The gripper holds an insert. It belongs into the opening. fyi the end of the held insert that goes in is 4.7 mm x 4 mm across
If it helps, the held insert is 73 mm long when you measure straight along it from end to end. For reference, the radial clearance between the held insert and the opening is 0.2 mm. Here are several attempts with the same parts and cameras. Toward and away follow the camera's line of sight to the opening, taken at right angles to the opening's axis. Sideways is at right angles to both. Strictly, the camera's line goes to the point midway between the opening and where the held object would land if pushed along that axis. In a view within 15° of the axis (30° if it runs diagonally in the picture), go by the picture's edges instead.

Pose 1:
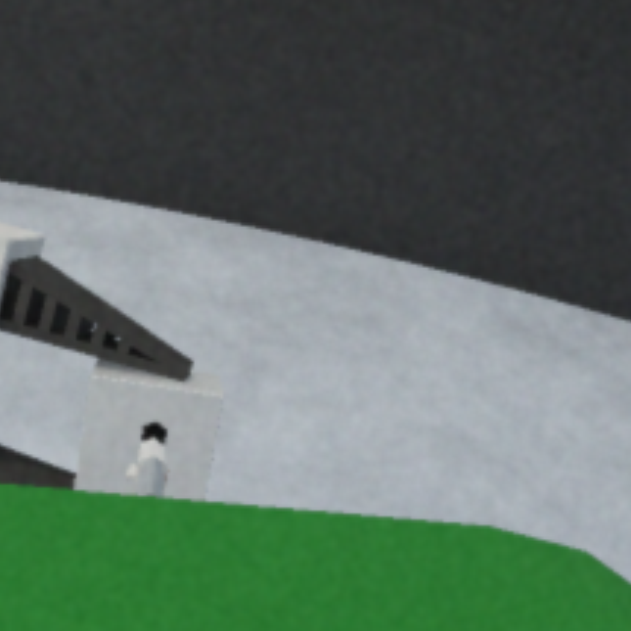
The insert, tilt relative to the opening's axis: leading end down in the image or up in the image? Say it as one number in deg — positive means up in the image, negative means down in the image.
0
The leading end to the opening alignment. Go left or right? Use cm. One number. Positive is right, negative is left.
+0.01
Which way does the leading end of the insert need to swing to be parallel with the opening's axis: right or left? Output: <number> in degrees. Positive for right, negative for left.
0

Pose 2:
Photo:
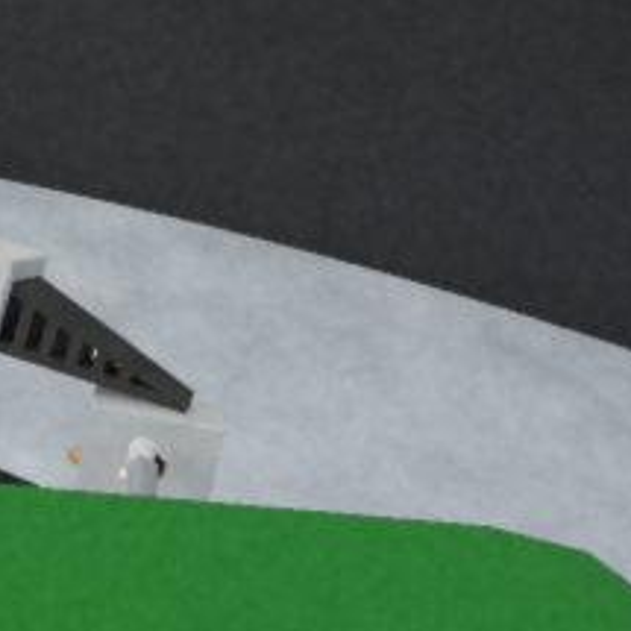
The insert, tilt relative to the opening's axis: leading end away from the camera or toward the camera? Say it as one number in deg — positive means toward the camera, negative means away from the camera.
0
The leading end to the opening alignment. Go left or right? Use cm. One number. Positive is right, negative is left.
+0.20
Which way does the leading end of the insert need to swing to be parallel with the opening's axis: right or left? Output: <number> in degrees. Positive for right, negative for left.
+1

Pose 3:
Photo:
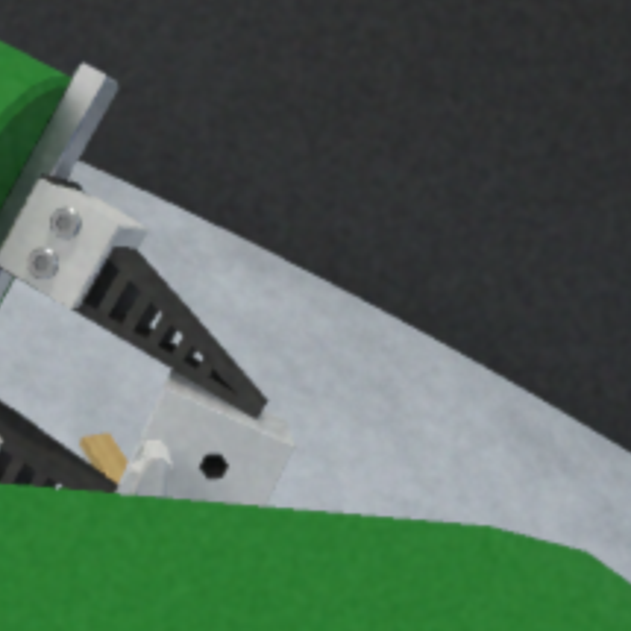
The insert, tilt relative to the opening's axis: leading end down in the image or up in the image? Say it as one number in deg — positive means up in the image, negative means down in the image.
+1
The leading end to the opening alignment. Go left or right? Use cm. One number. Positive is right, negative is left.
+1.02
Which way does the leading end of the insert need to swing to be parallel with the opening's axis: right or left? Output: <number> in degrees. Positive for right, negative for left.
+2

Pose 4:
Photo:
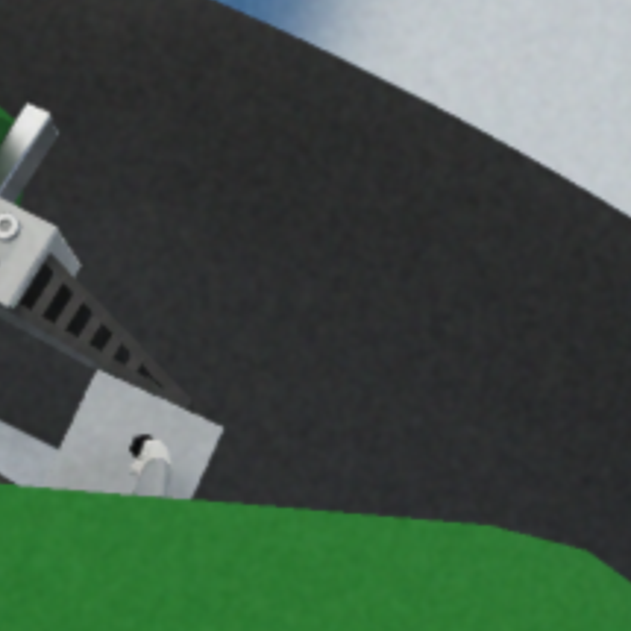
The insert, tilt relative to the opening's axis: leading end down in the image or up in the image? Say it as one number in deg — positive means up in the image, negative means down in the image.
+19
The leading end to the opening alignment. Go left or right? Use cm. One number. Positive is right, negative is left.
-0.18
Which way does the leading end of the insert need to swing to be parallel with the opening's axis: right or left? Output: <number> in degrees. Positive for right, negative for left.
-3

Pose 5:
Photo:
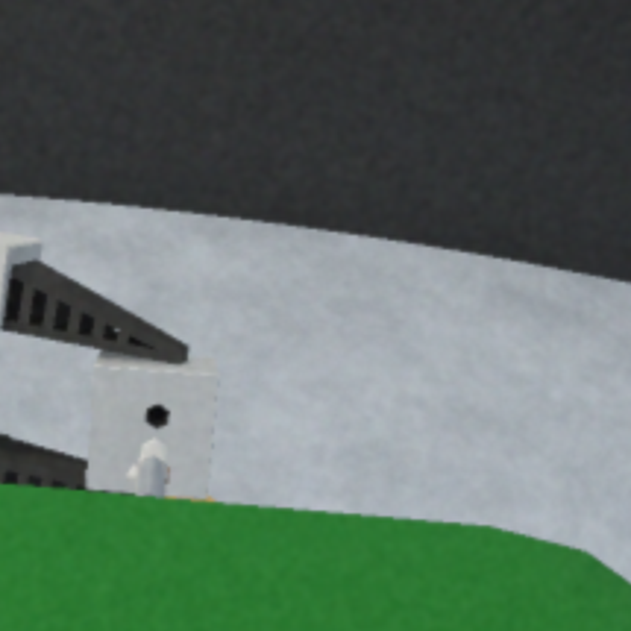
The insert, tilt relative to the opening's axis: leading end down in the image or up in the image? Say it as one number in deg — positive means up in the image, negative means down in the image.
0
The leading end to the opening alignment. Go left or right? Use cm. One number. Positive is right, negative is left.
0.00
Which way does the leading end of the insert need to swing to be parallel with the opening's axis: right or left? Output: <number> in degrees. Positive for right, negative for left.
0

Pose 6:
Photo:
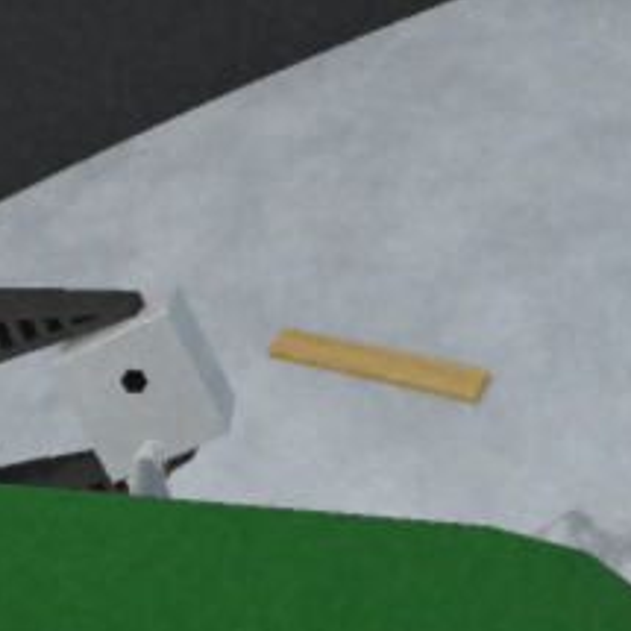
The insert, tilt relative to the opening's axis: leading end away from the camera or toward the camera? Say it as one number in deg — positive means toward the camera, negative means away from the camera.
-9
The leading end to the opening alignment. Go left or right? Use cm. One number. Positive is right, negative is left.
-0.71
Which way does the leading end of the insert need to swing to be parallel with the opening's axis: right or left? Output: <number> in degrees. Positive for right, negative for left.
+2

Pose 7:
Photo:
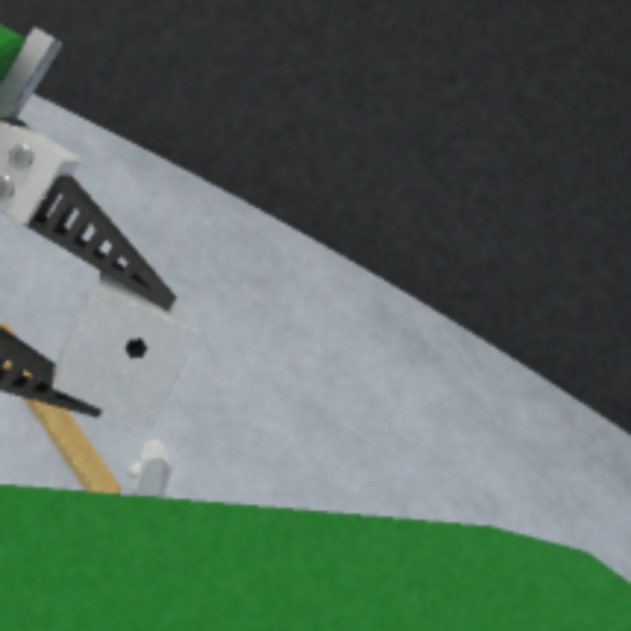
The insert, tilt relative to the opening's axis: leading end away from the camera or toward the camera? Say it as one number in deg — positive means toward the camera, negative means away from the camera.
-6
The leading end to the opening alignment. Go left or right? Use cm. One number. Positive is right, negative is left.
-0.01
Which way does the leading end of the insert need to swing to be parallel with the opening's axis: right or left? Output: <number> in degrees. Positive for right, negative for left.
-4

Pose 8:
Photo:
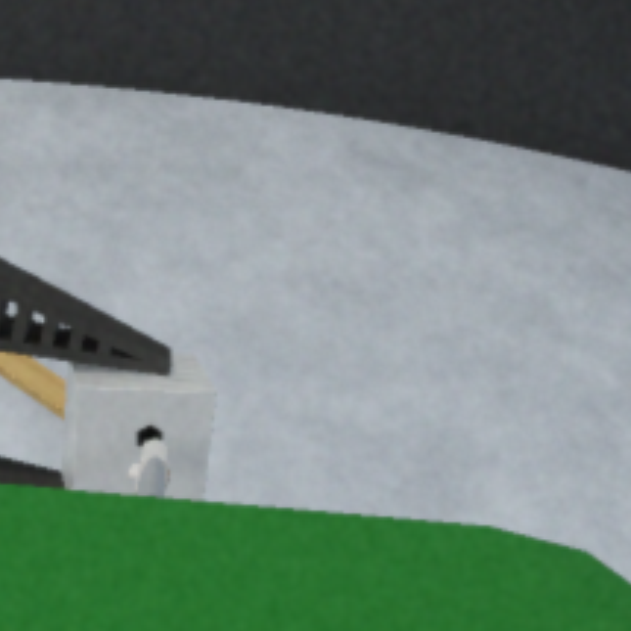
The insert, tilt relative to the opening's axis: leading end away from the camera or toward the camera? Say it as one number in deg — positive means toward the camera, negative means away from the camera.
-13
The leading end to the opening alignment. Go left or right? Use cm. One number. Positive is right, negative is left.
0.00
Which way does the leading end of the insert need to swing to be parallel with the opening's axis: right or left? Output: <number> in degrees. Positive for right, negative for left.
-7
